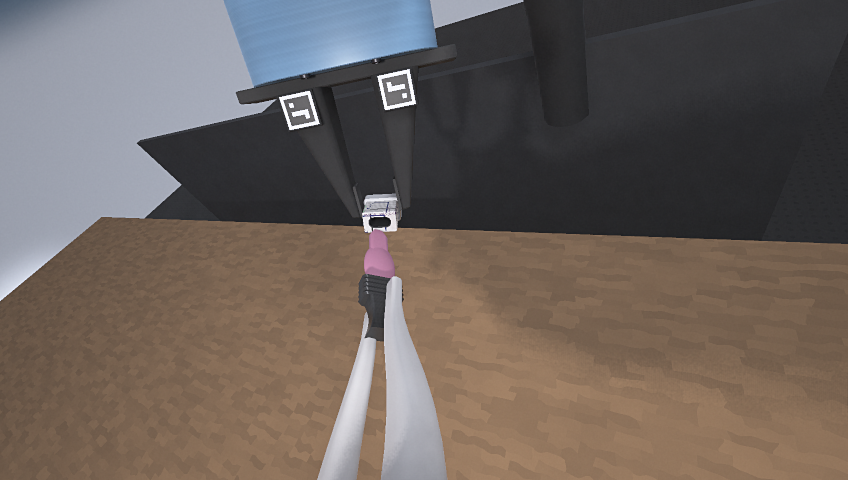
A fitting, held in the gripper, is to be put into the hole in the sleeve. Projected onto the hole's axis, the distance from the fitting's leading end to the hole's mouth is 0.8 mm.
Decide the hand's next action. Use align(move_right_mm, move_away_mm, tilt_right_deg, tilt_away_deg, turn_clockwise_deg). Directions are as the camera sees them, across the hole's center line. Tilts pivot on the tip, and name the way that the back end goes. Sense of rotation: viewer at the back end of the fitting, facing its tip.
align(-0.1, -5.2, -10, -13, -27)
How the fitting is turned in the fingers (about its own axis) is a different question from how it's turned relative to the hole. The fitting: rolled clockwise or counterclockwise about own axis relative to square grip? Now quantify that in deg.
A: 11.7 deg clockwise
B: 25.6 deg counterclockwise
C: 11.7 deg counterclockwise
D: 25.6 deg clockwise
C
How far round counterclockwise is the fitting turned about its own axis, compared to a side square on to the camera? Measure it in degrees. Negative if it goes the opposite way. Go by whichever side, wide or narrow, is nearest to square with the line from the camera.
-21.5
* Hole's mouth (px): [379, 222]
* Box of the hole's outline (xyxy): [369, 217, 390, 227]
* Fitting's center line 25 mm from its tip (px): [379, 264]
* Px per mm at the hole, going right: 1.8
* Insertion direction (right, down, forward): [-0.01, -0.47, 0.88]
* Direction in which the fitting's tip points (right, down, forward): [-0.13, -0.69, 0.72]
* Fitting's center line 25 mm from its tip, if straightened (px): [372, 254]
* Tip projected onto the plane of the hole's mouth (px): [378, 230]
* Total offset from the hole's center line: 5 mm
